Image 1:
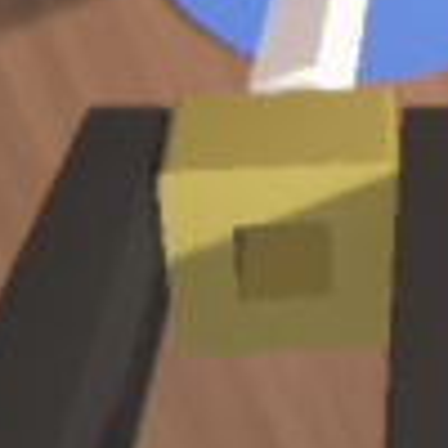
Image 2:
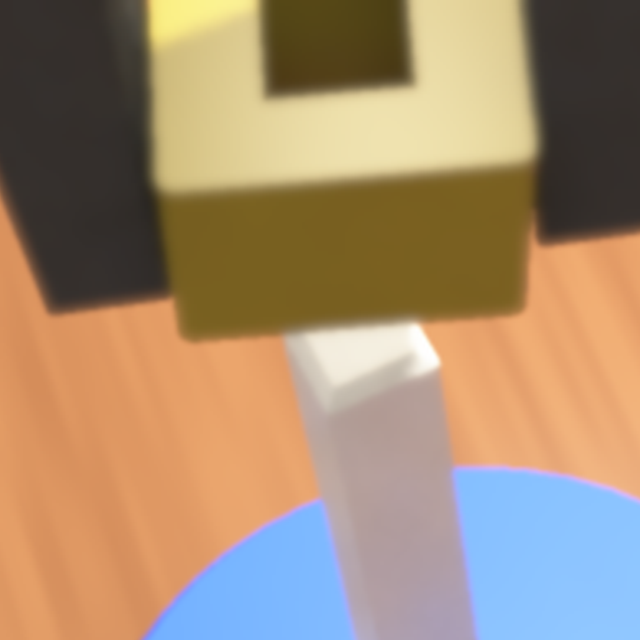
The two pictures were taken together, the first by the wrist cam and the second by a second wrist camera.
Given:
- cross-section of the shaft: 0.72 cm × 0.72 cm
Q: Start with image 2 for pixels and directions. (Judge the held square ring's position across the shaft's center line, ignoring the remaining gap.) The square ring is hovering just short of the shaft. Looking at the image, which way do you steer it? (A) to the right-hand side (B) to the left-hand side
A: B
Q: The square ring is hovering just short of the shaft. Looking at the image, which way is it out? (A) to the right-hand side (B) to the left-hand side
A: A
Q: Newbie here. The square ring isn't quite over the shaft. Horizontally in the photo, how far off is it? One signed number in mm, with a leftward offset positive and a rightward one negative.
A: -0.6 mm
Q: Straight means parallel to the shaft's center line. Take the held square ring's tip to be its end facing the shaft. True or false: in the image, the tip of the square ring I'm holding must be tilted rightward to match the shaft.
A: True
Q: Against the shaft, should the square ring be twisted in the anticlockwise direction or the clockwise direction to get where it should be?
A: anticlockwise
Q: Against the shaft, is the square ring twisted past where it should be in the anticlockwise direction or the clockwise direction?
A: clockwise
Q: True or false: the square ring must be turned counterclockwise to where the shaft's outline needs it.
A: True
